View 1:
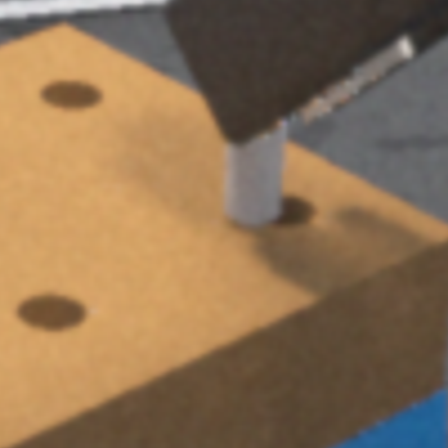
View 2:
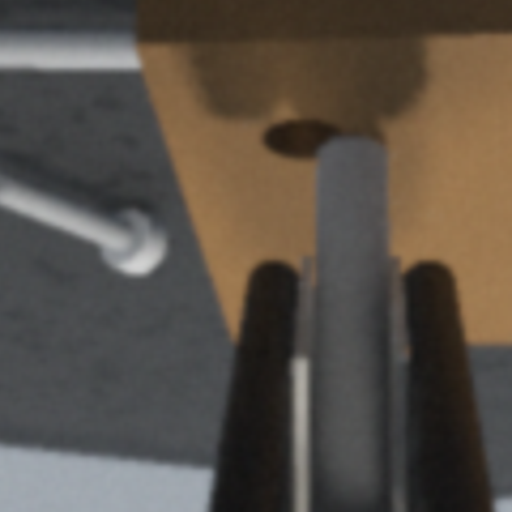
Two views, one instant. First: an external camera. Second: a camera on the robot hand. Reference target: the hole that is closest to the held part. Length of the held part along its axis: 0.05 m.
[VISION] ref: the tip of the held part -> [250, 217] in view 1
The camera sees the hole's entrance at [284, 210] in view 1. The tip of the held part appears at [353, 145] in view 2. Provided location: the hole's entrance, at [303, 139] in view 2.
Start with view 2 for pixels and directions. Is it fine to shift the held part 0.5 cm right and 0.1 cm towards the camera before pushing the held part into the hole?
No. That move goes the wrong way. Shift the held part 0.5 cm left and 0.1 cm towards the camera. Then slide it straight in.
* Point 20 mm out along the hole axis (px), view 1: [296, 62]
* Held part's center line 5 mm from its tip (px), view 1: [253, 180]
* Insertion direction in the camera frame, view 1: [-0.13, 0.85, 0.51]
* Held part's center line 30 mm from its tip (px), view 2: [351, 453]
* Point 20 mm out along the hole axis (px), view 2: [299, 338]
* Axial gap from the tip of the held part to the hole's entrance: 0.0 cm
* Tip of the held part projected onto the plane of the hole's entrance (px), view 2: [353, 144]
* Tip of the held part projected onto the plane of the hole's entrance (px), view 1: [250, 218]
